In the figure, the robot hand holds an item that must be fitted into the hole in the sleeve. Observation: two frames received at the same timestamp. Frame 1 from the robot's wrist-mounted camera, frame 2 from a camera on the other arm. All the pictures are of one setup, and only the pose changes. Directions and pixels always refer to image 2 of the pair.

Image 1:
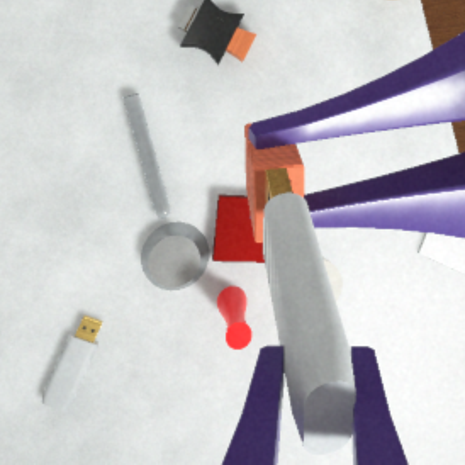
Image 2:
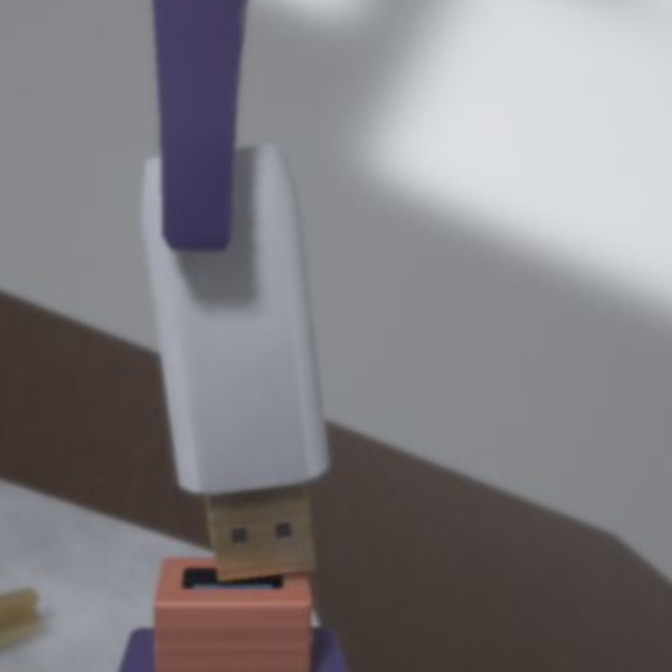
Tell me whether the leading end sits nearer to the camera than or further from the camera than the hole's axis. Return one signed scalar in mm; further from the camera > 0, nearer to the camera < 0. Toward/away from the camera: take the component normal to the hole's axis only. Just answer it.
1.0
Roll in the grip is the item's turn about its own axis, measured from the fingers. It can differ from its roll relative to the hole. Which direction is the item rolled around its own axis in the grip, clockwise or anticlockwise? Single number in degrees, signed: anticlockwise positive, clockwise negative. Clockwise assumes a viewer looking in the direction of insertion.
-2
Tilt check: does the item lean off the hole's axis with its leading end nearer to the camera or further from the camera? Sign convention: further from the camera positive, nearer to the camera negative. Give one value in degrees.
1

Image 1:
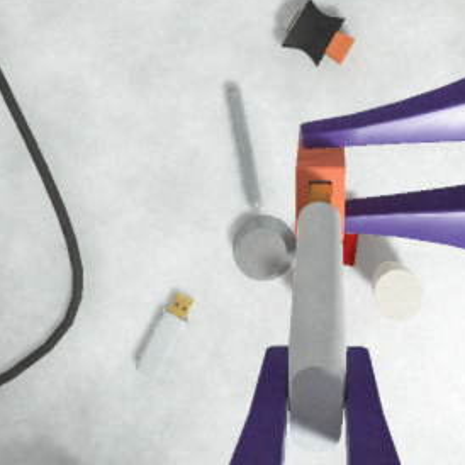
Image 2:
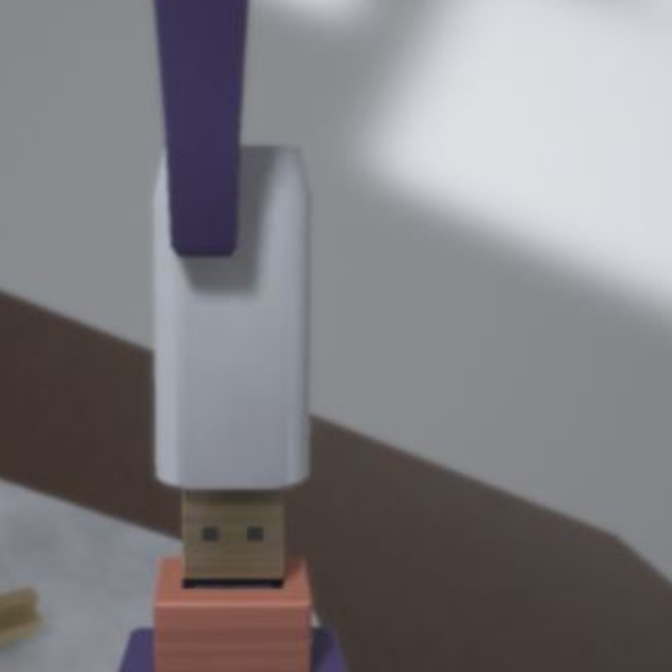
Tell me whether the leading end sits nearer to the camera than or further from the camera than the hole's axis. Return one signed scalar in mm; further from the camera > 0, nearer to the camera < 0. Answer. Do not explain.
0.0
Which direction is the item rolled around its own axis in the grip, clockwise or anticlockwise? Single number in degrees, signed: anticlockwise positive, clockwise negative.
0
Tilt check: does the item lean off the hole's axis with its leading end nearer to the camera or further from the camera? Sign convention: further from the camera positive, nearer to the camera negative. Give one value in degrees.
0

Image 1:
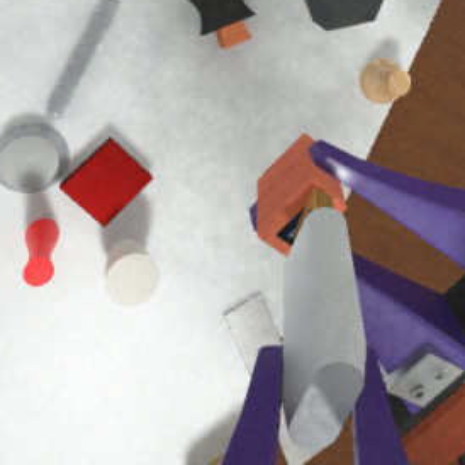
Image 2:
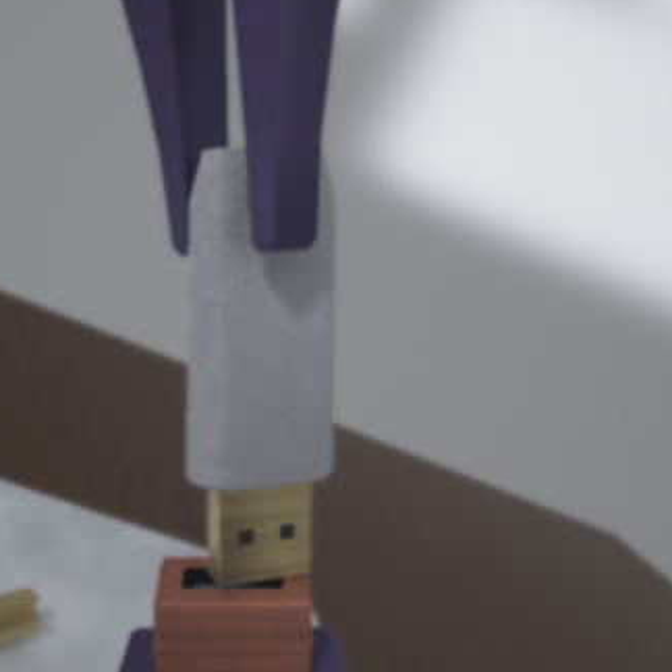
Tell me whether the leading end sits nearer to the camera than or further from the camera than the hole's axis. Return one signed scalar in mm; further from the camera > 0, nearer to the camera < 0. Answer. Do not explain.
0.1
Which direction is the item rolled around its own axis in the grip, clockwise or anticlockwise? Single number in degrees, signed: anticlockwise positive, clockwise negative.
-22
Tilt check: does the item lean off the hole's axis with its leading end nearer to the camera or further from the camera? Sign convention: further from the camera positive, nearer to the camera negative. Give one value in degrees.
-5

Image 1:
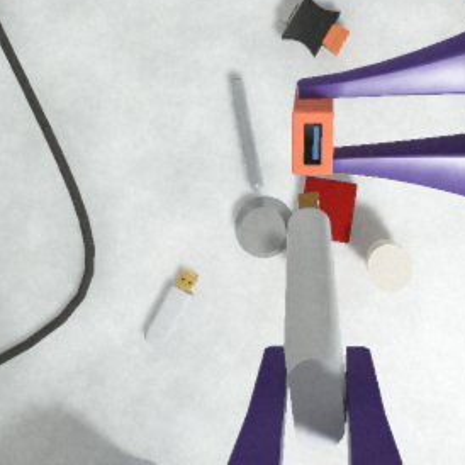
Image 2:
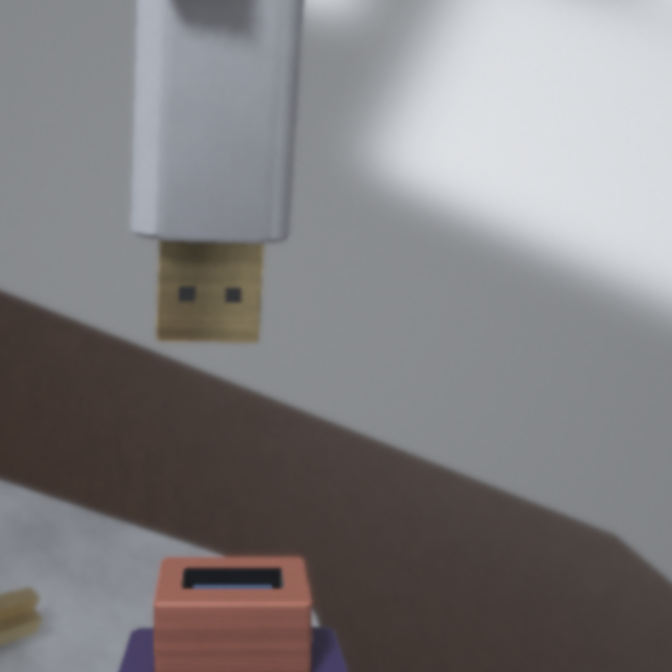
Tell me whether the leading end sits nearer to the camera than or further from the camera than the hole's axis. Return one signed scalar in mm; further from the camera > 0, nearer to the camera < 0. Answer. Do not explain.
-0.1
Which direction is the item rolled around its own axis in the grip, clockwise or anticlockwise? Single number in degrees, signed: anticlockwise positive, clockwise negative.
6
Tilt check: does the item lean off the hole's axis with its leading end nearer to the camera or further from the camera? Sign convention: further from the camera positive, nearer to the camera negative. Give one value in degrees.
3

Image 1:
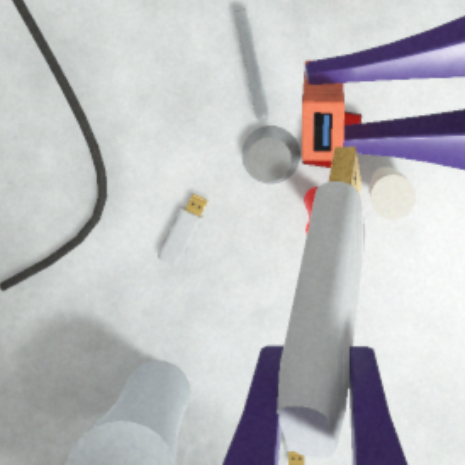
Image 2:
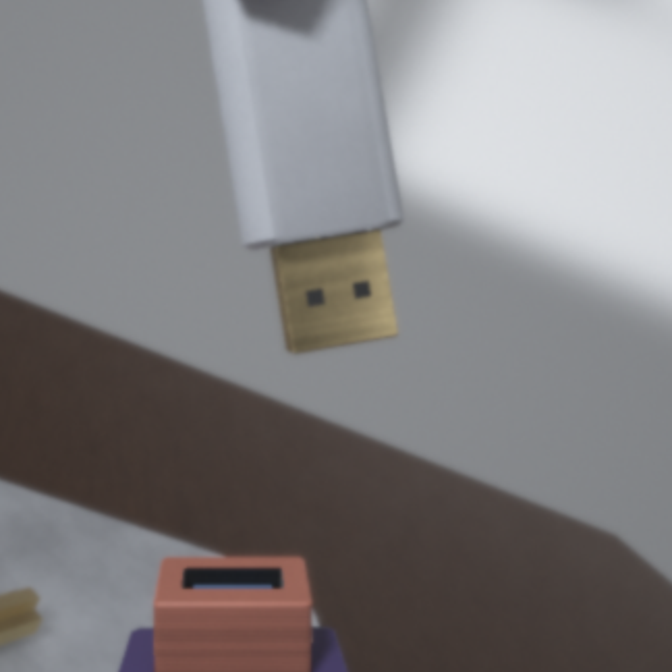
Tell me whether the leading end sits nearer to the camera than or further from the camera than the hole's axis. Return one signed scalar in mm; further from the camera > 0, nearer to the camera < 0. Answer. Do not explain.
-4.6
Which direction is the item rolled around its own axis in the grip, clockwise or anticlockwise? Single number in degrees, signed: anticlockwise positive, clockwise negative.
9
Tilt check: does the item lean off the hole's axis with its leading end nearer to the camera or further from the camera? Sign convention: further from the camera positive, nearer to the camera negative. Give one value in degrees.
-7
